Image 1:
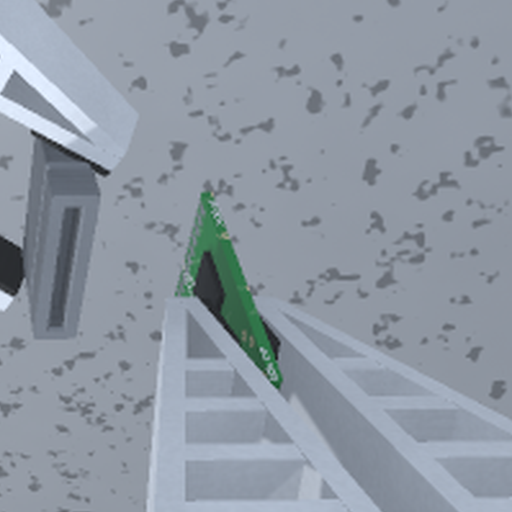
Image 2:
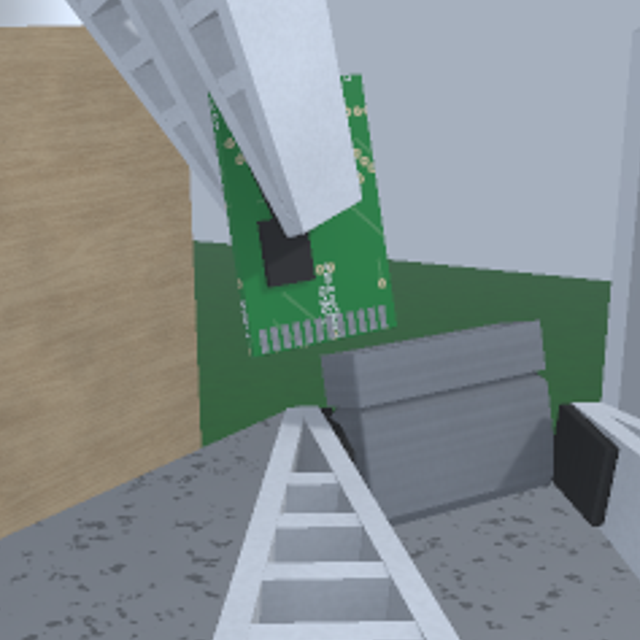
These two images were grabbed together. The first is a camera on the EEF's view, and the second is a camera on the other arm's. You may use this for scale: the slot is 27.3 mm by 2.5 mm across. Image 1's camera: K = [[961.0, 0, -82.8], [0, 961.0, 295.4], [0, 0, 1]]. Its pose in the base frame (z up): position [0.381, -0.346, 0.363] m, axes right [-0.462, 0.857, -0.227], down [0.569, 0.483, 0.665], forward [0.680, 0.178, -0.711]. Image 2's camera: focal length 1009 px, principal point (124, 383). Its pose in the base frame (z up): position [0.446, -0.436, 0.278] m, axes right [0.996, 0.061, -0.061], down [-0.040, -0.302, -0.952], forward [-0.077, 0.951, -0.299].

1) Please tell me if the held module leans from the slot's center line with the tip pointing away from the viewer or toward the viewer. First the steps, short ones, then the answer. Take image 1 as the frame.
If it were straight, the held module would be seen about 44° from end-on
It's seen about 42° from end-on
Its rear end leans 44 - 42 = 2° toward the viewer, so its tip points away from the viewer
=> Away
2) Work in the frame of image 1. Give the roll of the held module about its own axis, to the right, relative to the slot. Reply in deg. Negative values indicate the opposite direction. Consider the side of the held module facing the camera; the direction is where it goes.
1
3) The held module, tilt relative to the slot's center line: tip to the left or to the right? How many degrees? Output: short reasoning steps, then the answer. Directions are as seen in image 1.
Tip at (189, 255)
10 mm back along its center line: (202, 296)
If it were straight, that would be at (203, 297)
The difference has a component of 0.6 px to the left
At about 6.58 px/mm, that's 0.6 / 6.58 = 0.1 mm
Its rear end leans asin(0.1 / 10) = 1° that way, so its tip points to the right
=> 1 deg right
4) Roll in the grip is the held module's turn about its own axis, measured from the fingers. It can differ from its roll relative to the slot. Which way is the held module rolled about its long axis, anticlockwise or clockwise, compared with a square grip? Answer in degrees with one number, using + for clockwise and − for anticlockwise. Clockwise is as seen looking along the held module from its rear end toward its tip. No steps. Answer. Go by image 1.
0
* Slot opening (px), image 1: (64, 272)
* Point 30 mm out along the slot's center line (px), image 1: (91, 411)
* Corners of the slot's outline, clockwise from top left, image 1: (66, 208), (82, 208), (63, 328), (49, 328)
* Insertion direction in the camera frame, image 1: [-0.02, -0.69, 0.72]
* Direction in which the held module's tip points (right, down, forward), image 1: [0.00, -0.67, 0.74]
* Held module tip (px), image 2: (325, 342)
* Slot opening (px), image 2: (432, 337)
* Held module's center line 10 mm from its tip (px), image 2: (315, 278)
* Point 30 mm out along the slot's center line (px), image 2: (405, 121)
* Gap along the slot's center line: 0.6 mm
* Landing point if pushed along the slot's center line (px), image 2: (325, 345)
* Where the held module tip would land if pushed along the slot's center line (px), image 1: (188, 253)
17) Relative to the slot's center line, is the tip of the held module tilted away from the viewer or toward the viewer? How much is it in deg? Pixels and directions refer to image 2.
2 deg away
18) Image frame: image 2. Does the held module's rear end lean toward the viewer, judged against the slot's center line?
Yes
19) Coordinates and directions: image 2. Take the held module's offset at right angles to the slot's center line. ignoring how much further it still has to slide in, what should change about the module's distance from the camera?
make it closer
